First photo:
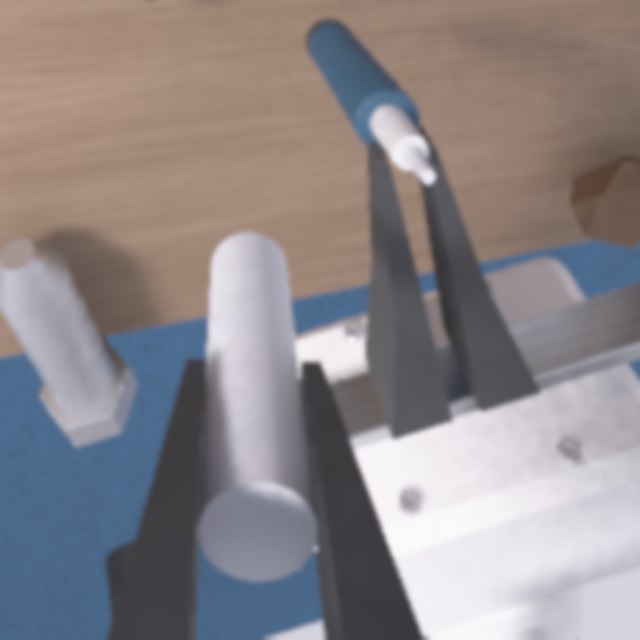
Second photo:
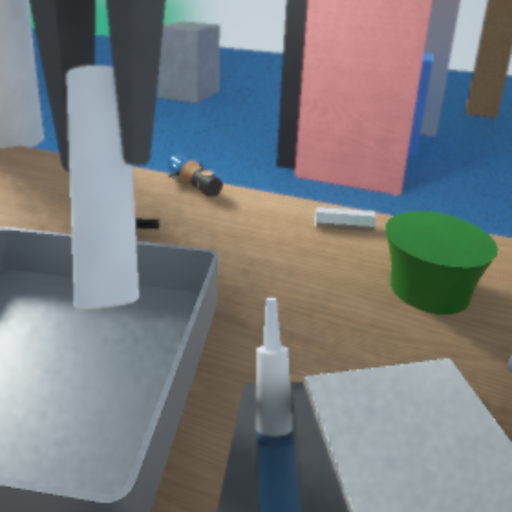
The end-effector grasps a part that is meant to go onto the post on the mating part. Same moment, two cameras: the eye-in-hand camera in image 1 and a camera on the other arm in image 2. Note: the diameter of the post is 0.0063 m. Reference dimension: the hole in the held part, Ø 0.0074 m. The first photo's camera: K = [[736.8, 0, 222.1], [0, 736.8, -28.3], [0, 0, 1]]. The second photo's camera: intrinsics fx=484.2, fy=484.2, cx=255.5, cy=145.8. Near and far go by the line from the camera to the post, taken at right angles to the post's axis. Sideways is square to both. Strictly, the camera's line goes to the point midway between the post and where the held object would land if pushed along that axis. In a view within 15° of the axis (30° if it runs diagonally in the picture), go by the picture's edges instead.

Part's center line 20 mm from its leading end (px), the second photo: (102, 190)
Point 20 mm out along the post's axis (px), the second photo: (268, 190)
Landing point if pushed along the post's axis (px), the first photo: (248, 263)
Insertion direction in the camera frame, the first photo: [-0.04, -0.16, 0.99]
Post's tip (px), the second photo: (271, 298)
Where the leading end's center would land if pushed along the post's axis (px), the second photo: (107, 306)
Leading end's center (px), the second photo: (107, 303)
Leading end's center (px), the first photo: (249, 265)
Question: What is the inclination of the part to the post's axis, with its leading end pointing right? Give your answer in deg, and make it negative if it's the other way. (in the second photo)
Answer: 3.9
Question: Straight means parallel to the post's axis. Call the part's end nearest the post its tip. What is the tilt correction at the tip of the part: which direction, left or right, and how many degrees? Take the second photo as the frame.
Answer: Left, 3.9°
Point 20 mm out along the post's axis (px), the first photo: (481, 250)
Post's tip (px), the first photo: (428, 177)
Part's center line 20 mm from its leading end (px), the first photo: (252, 362)
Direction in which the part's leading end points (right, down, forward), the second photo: [0.09, 0.99, -0.14]
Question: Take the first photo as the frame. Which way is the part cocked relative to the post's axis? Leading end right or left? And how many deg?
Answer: 3.8 degrees right
